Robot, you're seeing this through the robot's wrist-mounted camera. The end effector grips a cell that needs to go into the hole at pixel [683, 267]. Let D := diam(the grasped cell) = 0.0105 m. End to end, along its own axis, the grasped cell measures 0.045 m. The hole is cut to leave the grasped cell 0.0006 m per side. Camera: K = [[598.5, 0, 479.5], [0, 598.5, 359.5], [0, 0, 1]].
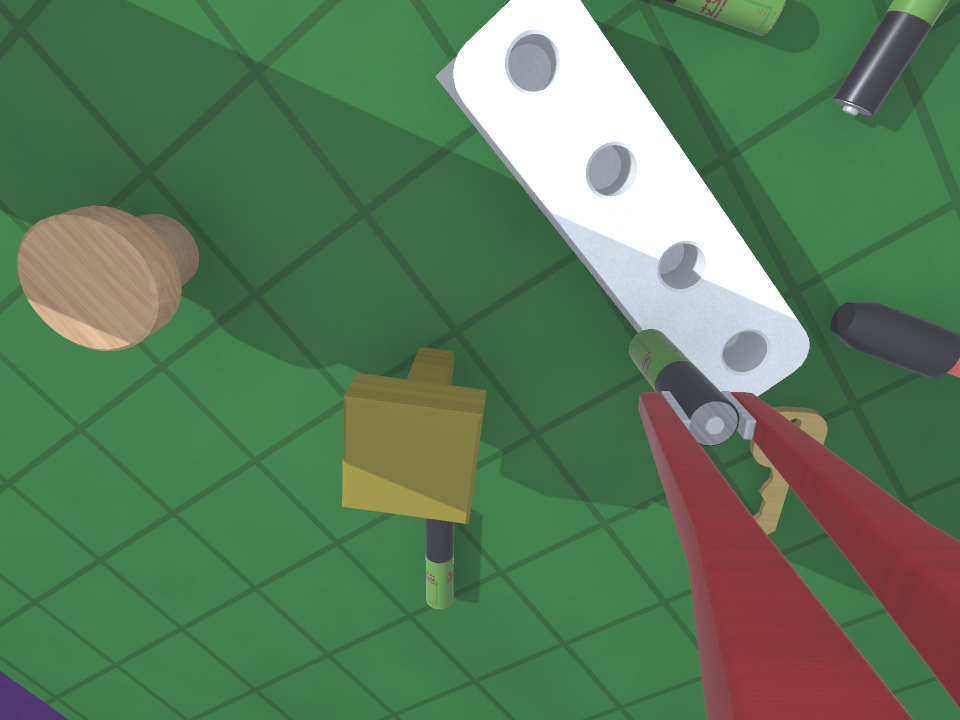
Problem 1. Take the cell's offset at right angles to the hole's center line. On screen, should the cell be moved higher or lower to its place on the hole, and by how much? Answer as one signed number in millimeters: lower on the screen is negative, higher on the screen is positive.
+21.0 mm
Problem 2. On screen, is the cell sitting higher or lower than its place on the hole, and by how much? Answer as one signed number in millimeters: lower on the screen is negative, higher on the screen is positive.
-21.0 mm
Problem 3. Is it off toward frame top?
No
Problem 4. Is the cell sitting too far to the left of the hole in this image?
Yes
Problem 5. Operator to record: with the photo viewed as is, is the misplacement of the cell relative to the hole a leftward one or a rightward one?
Leftward
